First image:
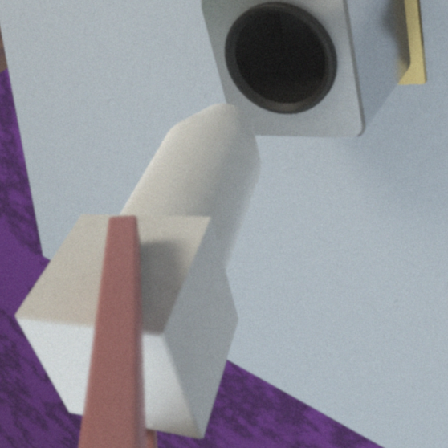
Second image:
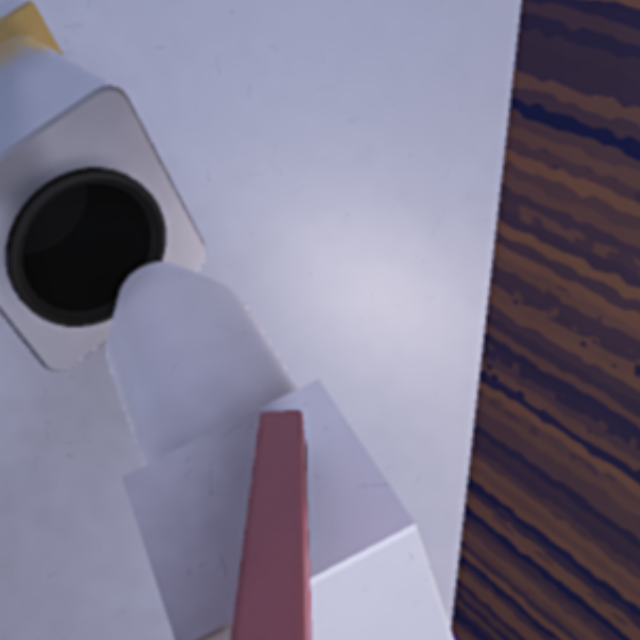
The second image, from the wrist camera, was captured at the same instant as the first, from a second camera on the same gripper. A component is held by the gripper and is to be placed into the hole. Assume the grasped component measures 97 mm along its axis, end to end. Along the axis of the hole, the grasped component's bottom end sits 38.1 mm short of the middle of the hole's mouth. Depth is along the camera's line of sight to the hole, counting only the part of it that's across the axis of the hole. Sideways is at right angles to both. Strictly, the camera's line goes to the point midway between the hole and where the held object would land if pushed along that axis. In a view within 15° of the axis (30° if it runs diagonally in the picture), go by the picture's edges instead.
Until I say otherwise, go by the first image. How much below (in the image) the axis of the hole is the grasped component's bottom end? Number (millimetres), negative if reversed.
+3.7

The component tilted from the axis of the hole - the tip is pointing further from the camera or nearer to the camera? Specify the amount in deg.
Further, 9°

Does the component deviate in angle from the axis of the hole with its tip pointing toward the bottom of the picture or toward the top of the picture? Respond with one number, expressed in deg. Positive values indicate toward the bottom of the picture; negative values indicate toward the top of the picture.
-12

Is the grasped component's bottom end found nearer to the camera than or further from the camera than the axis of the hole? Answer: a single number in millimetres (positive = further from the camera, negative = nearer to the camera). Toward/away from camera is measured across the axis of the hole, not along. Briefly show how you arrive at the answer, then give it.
The first image: tip at (225, 127), hole at (276, 62)
The second image: tip at (159, 298), hole at (92, 252)
Let g be the gap along the axis, d the offset away from the first image's camera, and s the offset downward in the first image
s ≈ 3.7 mm
In the first image it looks 25.2 mm out along the axis: 0.57 g + 0.82 d - 0.01 s = 25.2
In the second image it looks 17.0 mm out along the axis: 0.56 g - 0.34 d - 0.76 s = 17.0
Solving: g = 38.0 mm, d = 4.3 mm
So: +4.3

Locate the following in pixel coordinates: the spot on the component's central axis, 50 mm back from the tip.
(178, 229)

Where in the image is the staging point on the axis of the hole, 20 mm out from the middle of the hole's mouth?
(250, 87)

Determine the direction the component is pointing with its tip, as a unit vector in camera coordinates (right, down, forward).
[0.36, -0.60, 0.72]

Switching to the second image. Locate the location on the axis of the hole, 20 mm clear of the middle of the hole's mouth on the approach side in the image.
(128, 284)

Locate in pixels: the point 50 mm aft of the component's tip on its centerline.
(228, 439)

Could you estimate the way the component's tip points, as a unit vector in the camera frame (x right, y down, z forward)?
[-0.36, -0.55, 0.76]

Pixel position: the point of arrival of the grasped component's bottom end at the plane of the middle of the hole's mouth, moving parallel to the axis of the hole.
(85, 234)

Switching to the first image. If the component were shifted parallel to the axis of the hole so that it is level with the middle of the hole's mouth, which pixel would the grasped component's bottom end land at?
(276, 76)

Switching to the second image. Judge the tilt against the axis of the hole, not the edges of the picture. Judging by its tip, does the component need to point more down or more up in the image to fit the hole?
down

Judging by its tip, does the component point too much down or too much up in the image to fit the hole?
up
